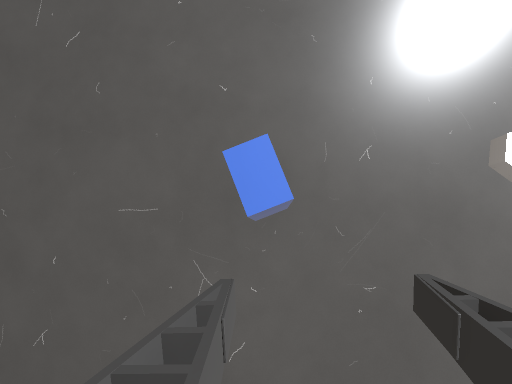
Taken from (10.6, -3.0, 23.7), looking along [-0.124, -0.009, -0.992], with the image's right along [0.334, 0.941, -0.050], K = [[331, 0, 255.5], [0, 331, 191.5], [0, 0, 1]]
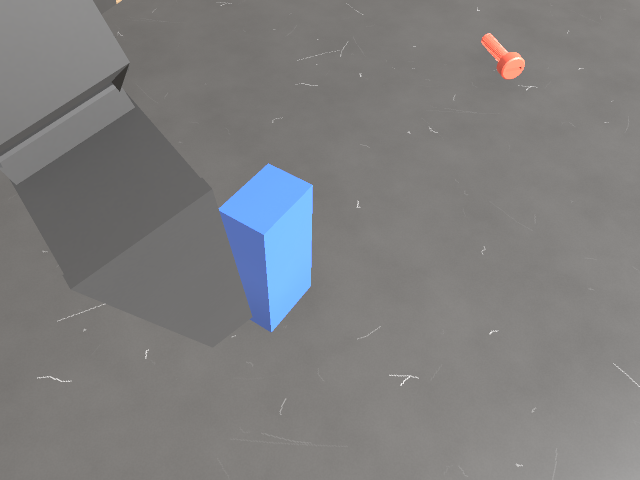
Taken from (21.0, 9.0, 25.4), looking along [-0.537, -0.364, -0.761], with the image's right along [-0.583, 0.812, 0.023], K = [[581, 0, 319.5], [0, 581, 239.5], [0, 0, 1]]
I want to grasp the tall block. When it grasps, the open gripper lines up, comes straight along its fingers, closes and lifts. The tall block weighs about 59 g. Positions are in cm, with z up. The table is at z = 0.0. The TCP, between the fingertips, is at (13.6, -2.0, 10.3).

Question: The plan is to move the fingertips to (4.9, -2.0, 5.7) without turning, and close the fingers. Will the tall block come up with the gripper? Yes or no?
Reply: No

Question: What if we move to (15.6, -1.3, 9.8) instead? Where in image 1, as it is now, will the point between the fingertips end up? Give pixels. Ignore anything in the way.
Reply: (358, 336)

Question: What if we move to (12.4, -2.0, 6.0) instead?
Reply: (303, 256)

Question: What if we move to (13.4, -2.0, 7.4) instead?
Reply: (312, 278)

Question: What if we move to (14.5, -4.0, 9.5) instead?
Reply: (282, 327)
